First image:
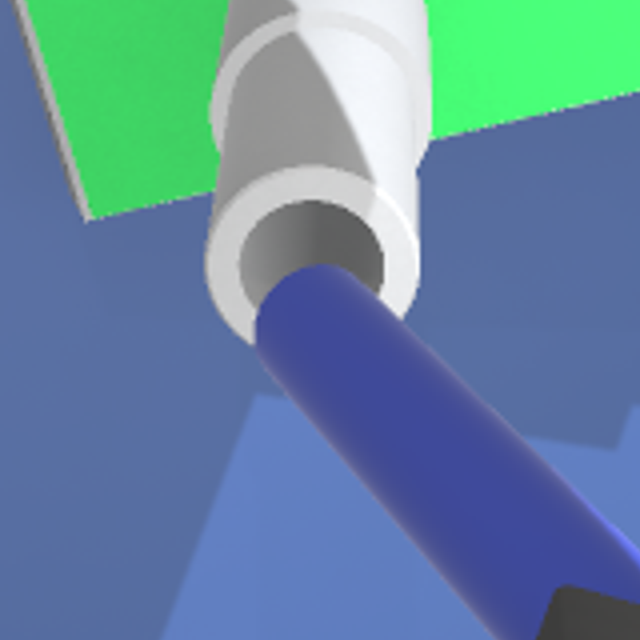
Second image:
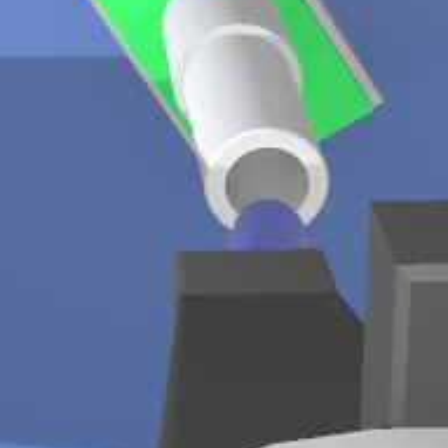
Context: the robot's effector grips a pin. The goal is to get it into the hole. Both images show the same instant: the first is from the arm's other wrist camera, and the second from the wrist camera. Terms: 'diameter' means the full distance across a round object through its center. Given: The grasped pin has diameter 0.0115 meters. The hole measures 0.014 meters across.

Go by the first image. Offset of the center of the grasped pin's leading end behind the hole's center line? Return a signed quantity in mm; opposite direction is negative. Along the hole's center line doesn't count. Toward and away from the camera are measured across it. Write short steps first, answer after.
The first image: leading end at [313, 326], hole at [311, 267]
The second image: leading end at [269, 236], hole at [267, 185]
Let g be the gap along the axis, d the offset away from the first image's camera, and s the offset to the right in the first image
s ≈ 0.5 mm
In the first image it looks 5.1 mm out along the axis: 0.45 g + 0.89 d = 5.1
In the second image it looks 7.5 mm out along the axis: 0.53 g + 0.02 d - 0.85 s = 7.5
Solving: g = 15.0 mm, d = -1.9 mm
Final answer: -1.9
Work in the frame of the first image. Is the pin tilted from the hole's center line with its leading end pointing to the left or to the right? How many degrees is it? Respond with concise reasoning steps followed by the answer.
Leading end at [313, 326]
30 mm back along its center line: [450, 471]
If it were straight, that would be at [302, 514]
The difference has a component of 145.2 px to the right
At about 12.93 px/mm, that's 145.2 / 12.93 = 11.2 mm
Its tail end leans asin(11.2 / 30) = 22° that way, so its leading end points to the left
Final answer: 22° left
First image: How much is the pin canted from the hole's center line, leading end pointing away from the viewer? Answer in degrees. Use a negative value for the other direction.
6
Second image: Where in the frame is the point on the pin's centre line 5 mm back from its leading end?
[268, 244]
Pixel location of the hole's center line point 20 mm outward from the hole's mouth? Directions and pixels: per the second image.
[287, 255]
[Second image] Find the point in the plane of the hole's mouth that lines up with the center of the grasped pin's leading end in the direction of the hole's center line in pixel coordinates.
[255, 185]
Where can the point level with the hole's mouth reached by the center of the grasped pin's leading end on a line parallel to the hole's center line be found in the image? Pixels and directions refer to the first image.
[318, 249]
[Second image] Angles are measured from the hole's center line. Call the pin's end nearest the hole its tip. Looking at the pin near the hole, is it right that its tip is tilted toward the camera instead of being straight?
No
